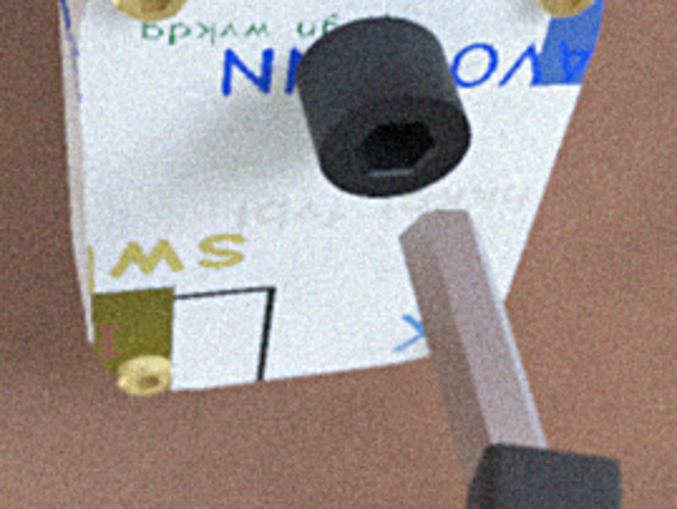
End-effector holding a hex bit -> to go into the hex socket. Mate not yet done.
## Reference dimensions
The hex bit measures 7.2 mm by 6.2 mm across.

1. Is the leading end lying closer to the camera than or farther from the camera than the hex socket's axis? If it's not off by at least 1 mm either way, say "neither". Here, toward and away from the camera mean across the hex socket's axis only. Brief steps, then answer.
Leading end at (438, 229), hex socket at (396, 149)
Gap along the axis ≈ 12.1 mm
Pushed straight in, it lands at (402, 121)
Its miss has a component of 24.5 px closer to the camera
Scale that way ≈ 7.2 px/mm
Offset = 24.5 / 7.2 = 3.4 mm
Answer: Closer
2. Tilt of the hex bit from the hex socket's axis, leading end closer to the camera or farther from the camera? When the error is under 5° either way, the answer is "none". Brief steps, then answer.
If it were straight, the hex bit would be seen about 55° from end-on
It's seen about 54° from end-on
Its back end leans 55 - 54 = 1° closer to the camera, so its leading end points farther from the camera
Answer: none
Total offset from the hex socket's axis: 3.6 mm
